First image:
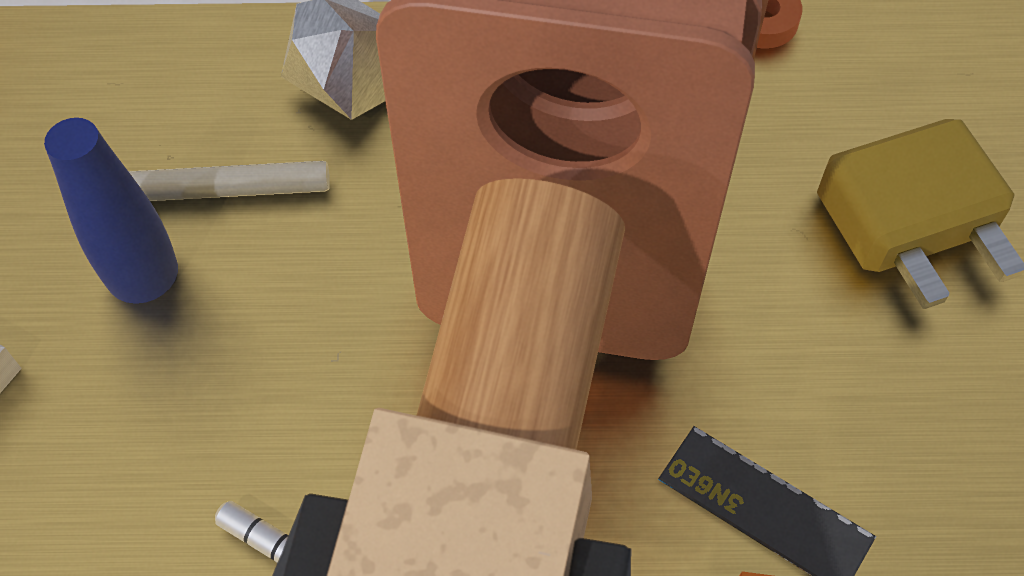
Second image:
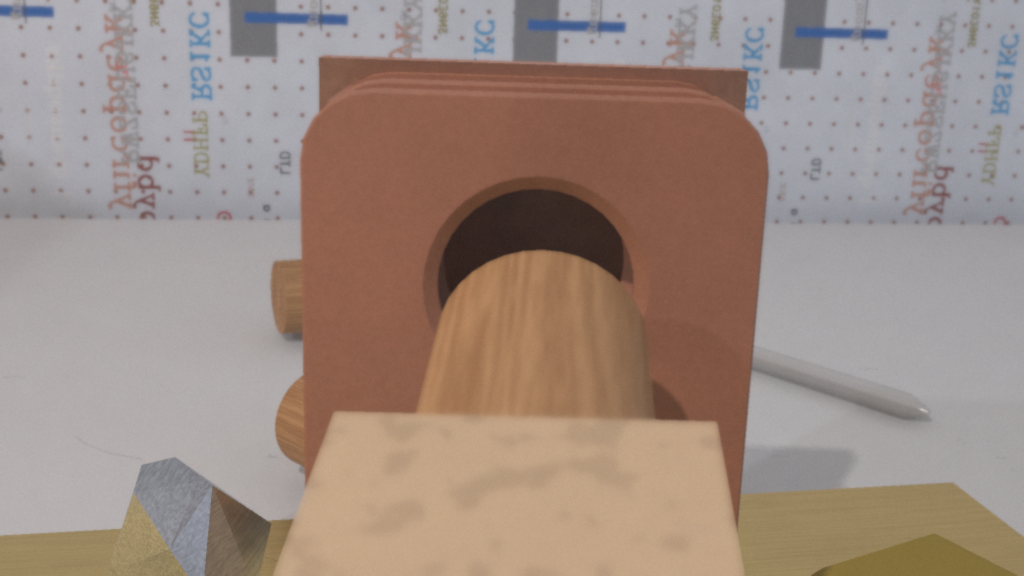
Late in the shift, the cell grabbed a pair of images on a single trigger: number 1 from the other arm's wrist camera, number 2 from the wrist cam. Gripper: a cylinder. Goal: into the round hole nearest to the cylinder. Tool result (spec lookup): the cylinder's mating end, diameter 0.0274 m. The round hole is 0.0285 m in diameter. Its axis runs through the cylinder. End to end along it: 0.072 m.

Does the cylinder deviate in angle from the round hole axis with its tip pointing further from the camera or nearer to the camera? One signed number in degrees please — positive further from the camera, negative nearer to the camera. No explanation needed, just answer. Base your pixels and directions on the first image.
-11

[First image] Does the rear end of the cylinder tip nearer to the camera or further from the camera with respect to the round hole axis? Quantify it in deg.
Further, 11°

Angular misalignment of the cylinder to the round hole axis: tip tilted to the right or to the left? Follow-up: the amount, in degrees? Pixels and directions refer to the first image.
Right, 2°

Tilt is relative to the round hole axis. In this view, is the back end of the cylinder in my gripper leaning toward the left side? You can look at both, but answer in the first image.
Yes

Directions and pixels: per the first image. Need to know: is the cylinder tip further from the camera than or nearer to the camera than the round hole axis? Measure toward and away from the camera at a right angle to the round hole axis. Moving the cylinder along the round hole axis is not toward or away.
Further

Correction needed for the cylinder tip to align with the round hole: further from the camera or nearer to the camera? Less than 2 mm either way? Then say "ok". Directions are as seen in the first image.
Nearer
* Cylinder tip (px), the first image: (549, 214)
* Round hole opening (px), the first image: (562, 127)
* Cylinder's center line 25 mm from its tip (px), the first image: (517, 344)
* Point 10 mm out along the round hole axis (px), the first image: (554, 170)
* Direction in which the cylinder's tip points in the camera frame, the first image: [0.23, -0.92, 0.33]
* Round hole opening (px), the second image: (535, 288)
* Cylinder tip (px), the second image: (541, 347)
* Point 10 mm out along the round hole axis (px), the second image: (537, 307)
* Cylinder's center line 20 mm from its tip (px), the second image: (535, 429)
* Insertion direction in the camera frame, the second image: [0.00, -0.26, 0.97]
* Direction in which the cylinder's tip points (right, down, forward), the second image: [0.06, -0.43, 0.90]
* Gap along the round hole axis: 0.0173 m
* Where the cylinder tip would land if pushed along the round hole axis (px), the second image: (538, 310)
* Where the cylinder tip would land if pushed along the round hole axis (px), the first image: (565, 138)
